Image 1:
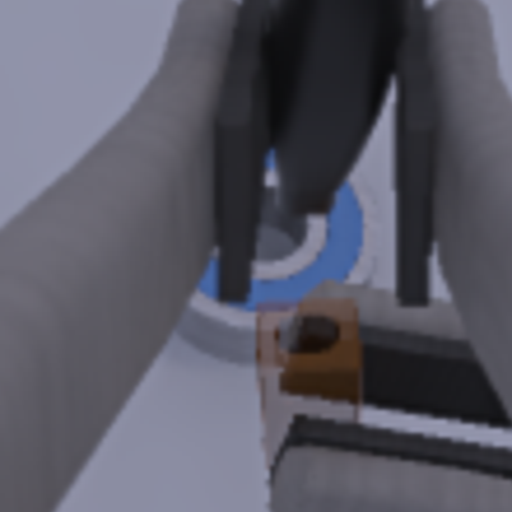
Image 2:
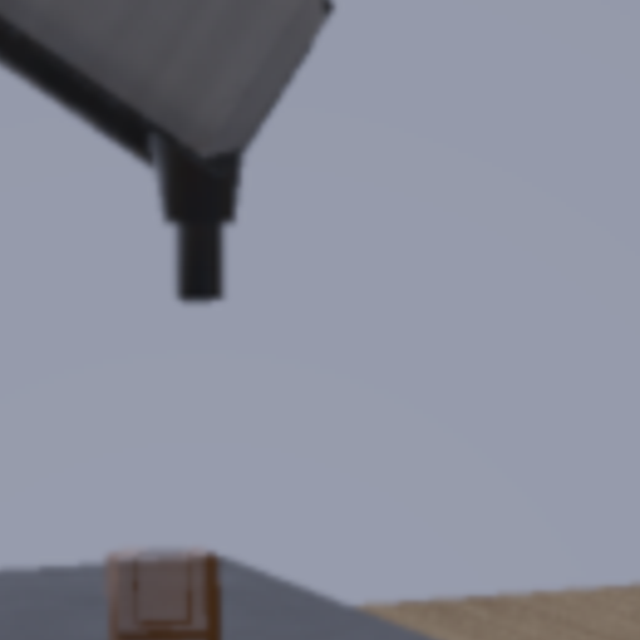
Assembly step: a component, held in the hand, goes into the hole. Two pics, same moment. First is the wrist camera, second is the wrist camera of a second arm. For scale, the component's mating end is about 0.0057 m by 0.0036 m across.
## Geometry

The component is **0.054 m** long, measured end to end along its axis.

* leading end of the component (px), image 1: [305, 201]
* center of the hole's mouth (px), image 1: [307, 333]
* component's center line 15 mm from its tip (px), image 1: [321, 110]
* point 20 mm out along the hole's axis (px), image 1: [304, 232]
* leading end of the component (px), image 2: [200, 300]
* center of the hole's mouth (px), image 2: [161, 551]
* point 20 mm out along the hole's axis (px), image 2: [153, 293]
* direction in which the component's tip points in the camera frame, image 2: [0.02, 0.96, 0.27]
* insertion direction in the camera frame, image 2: [0.03, 0.99, 0.17]
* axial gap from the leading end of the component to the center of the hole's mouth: 19 mm
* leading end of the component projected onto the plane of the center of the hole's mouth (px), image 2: [207, 549]
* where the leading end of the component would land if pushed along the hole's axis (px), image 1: [307, 300]

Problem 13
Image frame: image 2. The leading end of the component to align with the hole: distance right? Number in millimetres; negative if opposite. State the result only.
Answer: -4

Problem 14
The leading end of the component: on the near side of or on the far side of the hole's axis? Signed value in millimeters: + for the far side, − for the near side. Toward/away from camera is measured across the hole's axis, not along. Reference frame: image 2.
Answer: 0

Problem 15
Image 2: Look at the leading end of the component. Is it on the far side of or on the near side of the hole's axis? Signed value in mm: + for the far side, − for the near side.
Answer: 0

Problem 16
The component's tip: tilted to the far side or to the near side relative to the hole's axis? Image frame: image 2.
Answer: far side

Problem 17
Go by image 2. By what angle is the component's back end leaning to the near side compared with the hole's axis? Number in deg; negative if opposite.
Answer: +6

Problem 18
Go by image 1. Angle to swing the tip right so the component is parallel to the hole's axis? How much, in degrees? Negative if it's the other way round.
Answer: +6

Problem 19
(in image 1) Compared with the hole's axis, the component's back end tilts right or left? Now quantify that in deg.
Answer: right, 6°
